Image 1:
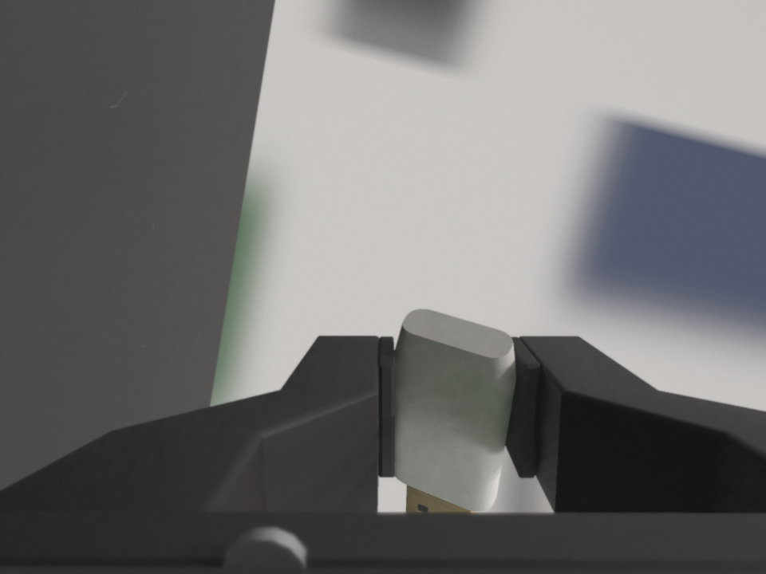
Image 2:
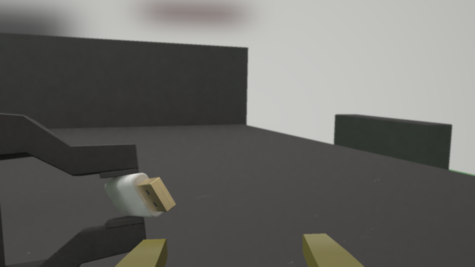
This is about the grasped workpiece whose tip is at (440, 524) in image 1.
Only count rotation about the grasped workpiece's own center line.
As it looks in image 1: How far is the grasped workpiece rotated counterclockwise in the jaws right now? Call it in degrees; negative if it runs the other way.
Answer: -26.4
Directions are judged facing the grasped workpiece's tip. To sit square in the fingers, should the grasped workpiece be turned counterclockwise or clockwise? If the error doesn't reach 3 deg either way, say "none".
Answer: clockwise
